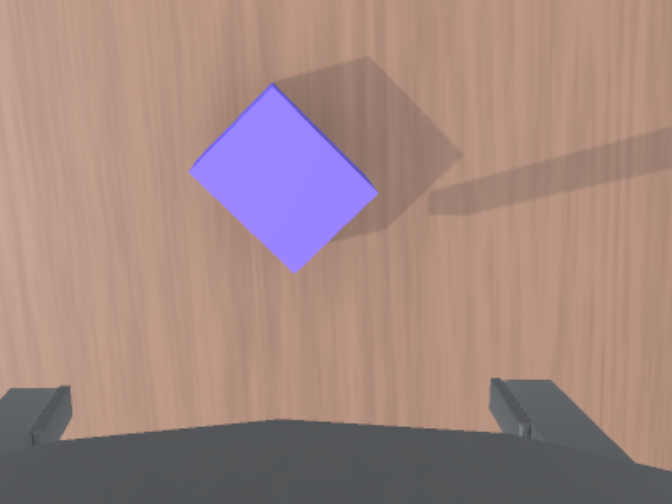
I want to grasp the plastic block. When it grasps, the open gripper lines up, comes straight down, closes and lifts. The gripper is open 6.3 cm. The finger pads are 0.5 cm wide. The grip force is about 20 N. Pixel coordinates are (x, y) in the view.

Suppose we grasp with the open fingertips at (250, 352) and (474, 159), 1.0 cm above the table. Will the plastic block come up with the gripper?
No
